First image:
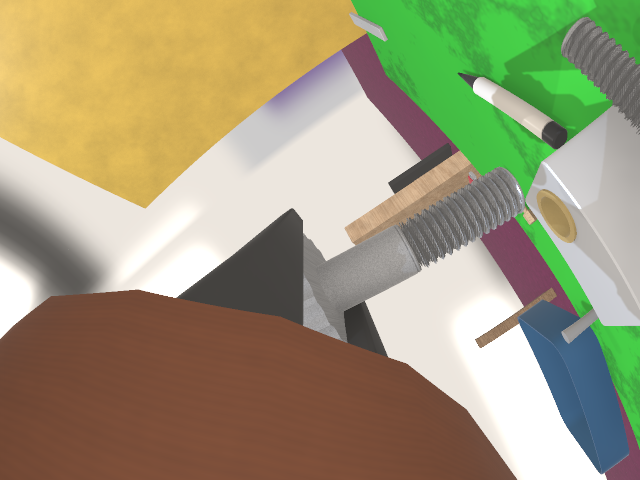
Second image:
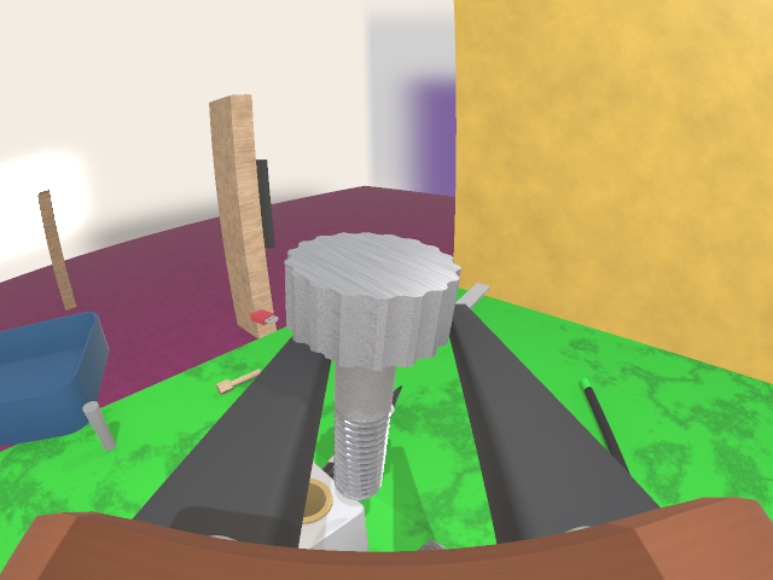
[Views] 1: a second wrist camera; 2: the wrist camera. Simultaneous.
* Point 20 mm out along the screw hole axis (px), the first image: [520, 243]

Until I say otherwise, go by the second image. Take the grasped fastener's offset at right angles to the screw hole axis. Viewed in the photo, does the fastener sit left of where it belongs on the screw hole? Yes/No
No
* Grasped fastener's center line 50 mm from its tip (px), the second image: [363, 393]
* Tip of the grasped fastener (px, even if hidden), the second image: [357, 482]
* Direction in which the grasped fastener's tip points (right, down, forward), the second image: [-0.08, 0.91, 0.40]

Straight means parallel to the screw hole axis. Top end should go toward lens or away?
away

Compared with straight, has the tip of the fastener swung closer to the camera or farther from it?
farther

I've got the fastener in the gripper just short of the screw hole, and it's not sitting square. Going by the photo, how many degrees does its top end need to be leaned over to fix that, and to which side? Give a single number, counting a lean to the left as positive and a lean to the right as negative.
5°

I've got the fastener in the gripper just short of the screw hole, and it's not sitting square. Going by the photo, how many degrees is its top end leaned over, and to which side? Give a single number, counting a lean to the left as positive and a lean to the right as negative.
-5°
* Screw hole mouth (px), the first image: [555, 217]
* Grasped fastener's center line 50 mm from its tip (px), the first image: [397, 253]
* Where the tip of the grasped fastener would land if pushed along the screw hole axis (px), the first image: [540, 167]
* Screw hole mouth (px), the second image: [303, 499]
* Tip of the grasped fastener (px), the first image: [510, 189]
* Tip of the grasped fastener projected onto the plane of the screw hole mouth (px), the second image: [359, 503]

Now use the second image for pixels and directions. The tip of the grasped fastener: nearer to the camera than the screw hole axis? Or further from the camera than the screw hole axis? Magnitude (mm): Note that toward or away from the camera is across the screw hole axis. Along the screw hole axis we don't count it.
Nearer, 7.6 mm

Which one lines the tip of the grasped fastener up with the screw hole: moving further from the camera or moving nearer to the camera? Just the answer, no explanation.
Further
